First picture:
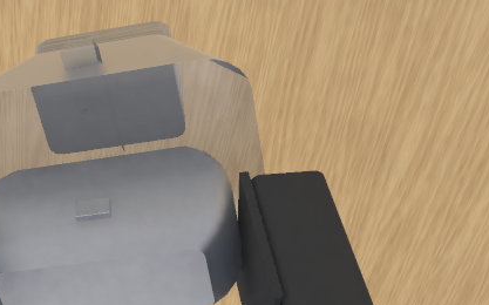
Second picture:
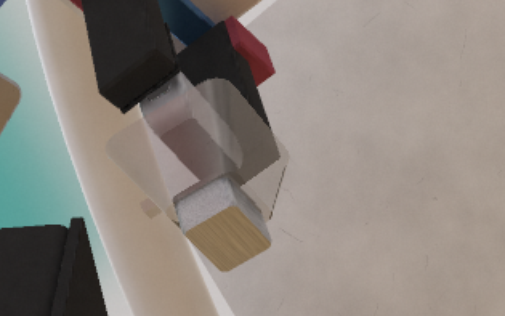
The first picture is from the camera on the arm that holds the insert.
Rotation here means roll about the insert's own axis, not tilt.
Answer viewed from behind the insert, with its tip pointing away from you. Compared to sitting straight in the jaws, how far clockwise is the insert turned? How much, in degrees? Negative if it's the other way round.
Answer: -8.5
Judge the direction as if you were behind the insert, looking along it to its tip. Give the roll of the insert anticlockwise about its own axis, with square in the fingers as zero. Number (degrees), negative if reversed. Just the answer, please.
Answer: 8.5
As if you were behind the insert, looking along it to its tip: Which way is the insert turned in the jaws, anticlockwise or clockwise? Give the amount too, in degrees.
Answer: 8.5° anticlockwise
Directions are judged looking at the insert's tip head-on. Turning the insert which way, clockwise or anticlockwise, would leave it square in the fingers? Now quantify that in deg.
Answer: 8.5° anticlockwise
